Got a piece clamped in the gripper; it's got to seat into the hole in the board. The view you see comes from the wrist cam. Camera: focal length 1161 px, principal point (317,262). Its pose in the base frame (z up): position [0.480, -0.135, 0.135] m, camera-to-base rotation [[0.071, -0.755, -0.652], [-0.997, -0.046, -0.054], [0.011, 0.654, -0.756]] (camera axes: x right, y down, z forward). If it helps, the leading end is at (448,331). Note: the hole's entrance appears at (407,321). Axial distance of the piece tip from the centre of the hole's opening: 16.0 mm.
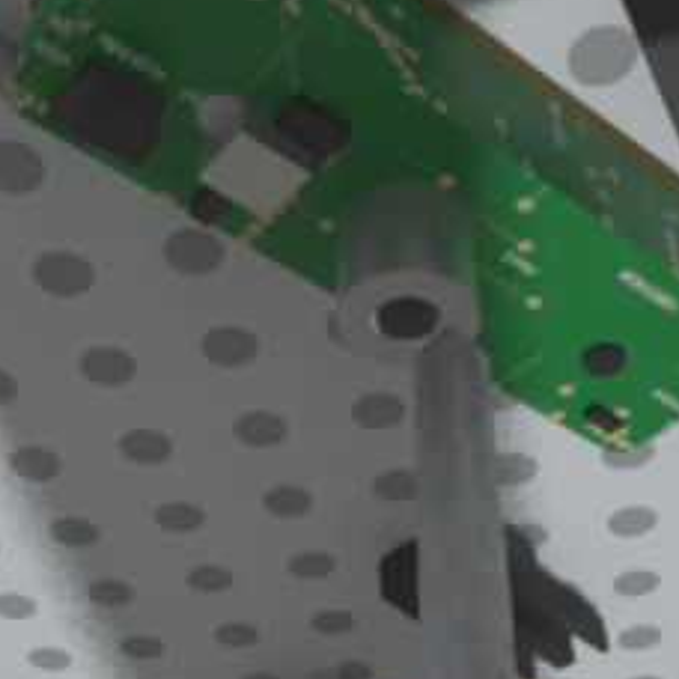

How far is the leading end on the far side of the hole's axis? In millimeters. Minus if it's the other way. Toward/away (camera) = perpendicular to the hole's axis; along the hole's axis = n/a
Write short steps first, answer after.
Leading end at (448,331), hole at (407,321)
Gap along the axis ≈ 16.0 mm
Pushed straight in, it lands at (442,220)
Its miss has a component of 99.7 px nearer to the camera
Scale that way ≈ 6.31 px/mm
Offset = 99.7 / 6.31 = 15.8 mm
Final answer: -15.8
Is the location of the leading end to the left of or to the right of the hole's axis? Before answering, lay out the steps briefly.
Leading end at (448,331), hole at (407,321)
Gap along the axis ≈ 16.0 mm
Pushed straight in, it lands at (442,220)
Its miss has a component of 38.6 px to the right
Scale that way ≈ 8.96 px/mm
Offset = 38.6 / 8.96 = 4.3 mm
Final answer: right
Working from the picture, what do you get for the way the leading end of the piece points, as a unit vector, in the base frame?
[0.07, -0.04, -1.00]
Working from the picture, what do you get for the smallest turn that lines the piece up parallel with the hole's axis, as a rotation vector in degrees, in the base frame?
[0, 0, 0]
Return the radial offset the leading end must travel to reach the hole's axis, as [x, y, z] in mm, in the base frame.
[-16.2, 1.7, -1.2]
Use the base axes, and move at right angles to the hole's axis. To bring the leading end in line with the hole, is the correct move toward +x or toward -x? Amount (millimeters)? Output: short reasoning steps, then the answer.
Move to the right ≈ -4.3 mm, along [0.16, -0.99, 0.05]
Move further from the camera ≈ 15.8 mm, along [-0.99, -0.16, -0.06]
x: -4.3 × 0.16 + 15.8 × -0.99 = -16.3 mm
Final answer: 16.3 mm -x
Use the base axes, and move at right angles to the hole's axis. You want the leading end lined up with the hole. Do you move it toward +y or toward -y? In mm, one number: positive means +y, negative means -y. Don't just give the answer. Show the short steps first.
Move to the right ≈ -4.3 mm, along [0.16, -0.99, 0.05]
Move further from the camera ≈ 15.8 mm, along [-0.99, -0.16, -0.06]
y: -4.3 × -0.99 + 15.8 × -0.16 = 1.7 mm
Final answer: +1.7
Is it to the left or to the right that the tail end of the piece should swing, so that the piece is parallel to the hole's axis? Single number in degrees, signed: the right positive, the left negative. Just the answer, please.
0
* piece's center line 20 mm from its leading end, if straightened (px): (458,505)
